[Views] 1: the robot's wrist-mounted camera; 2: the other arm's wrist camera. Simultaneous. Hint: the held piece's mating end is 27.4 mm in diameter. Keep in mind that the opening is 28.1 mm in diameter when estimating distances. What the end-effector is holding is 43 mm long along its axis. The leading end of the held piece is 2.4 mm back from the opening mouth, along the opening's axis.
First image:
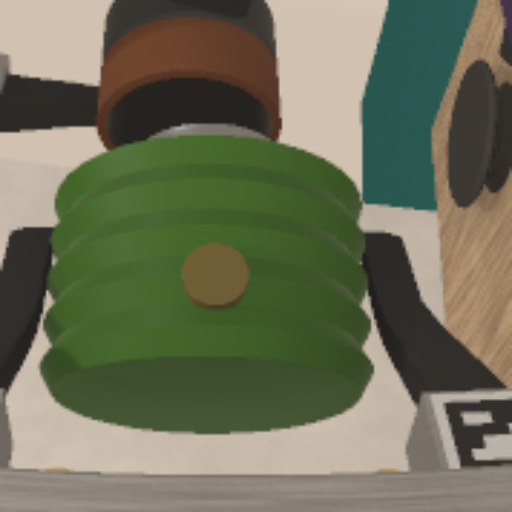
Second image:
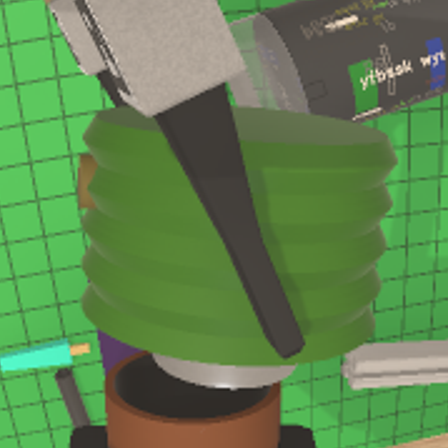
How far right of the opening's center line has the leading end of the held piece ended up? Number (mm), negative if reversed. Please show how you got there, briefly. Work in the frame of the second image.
Tip at x=224, y=355, opening at x=192, y=380
Gap along the axis ≈ 2.4 mm
Pushed straight in, it lands at x=224, y=367
Its miss has a component of 31.6 px right
Scale that way ≈ 5.55 px/mm
Offset = 31.6 / 5.55 = 5.7 mm
=> 5.7

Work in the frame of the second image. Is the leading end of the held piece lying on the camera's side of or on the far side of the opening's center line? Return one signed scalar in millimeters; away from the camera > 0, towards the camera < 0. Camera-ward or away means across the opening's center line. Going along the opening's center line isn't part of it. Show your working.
The second image: tip at x=224, y=355, opening at x=192, y=380
The first image: tip at x=208, y=163, opening at x=188, y=129
Let g be the gap along the axis, d the offset away from the second image's camera, and s the offset to the right in the second image
s ≈ 5.7 mm
In the second image it looks 4.3 mm out along the axis: 0.89 g + 0.45 d - 0.01 s = 4.3
In the first image it looks 3.5 mm across the axis (right is positive): 0.97 d - 0.25 s = 3.5
Solving: g = 2.3 mm, d = 5.1 mm
=> 5.1

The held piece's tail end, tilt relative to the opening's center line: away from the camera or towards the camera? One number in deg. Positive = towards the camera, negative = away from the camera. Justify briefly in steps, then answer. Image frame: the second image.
If it were straight, the held piece would be seen about 65° from end-on
It's seen about 66° from end-on
Its tail end leans 66 - 65 = 1° away from the camera, so its tip points towards the camera
=> -1
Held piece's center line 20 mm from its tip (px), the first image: x=207, y=268
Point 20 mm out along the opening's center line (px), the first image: x=187, y=232
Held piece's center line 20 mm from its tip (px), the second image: x=233, y=250
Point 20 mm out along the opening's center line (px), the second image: x=192, y=272
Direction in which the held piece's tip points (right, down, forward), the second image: [-0.04, 0.91, 0.42]
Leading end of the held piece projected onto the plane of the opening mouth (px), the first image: x=208, y=151

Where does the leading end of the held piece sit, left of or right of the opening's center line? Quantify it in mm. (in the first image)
3.4 mm right

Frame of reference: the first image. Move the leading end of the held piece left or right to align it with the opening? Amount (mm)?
3.4 mm left
